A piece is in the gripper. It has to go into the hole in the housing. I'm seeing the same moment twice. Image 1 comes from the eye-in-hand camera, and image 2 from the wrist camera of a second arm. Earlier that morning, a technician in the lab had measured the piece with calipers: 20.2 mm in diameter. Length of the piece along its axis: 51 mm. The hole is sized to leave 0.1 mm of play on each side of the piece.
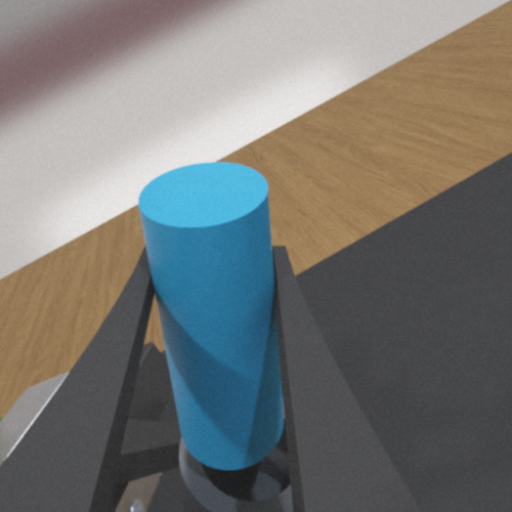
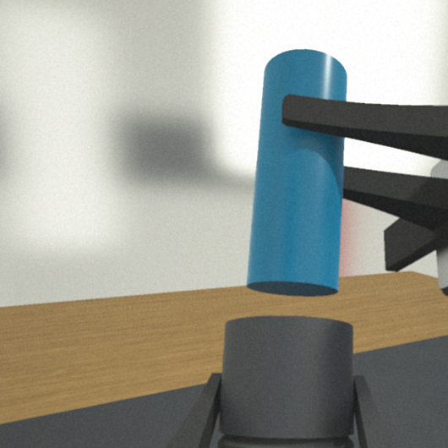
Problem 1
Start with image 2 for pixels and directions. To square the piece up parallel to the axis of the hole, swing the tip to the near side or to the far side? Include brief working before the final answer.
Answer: Tip at (292, 289)
50 mm back along its center line: (305, 83)
If it were straight, that would be at (297, 94)
The difference has a component of 11.9 px to the near side
At about 2.85 px/mm, that's 11.9 / 2.85 = 4.2 mm
Its tail end leans asin(4.2 / 50) = 5° that way, so its tip points to the far side
=> near side

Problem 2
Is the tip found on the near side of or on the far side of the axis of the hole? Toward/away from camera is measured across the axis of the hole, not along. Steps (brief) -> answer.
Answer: Image 2: tip at (292, 289), hole at (289, 326)
Image 1: tip at (231, 419), hole at (250, 448)
Let g be the gap along the axis, d the offset away from image 2's camera, and s the offset to the right in image 2
s ≈ 0.5 mm
In image 2 it looks 8.2 mm out along the axis: 0.99 g - 0.15 d = 8.2
In image 1 it looks -3.7 mm across the axis (right is positive): 0.98 d - 0.21 s = -3.7
Solving: g = 7.7 mm, d = -3.7 mm
=> near side

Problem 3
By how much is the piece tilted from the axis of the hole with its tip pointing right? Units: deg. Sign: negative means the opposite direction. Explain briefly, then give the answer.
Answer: Tip at (292, 289)
50 mm back along its center line: (305, 83)
If it were straight, that would be at (297, 94)
The difference has a component of 7.6 px right
At about 4.11 px/mm, that's 7.6 / 4.11 = 1.8 mm
Its tail end leans asin(1.8 / 50) = 2° that way, so its tip points left
=> -2
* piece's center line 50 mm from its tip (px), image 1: (203, 197)
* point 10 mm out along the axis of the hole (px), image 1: (250, 413)
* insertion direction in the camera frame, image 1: [0.00, 0.92, 0.40]
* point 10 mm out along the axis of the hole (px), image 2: (290, 283)
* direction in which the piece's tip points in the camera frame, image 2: [-0.06, 0.99, -0.16]
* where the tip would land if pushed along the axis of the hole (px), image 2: (291, 324)
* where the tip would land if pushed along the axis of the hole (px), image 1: (231, 446)

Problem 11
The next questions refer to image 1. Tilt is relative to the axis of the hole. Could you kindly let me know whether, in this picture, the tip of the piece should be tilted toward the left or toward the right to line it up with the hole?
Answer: The tip should be tilted toward the left.

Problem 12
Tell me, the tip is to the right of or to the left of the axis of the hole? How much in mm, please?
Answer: left, 3.7 mm
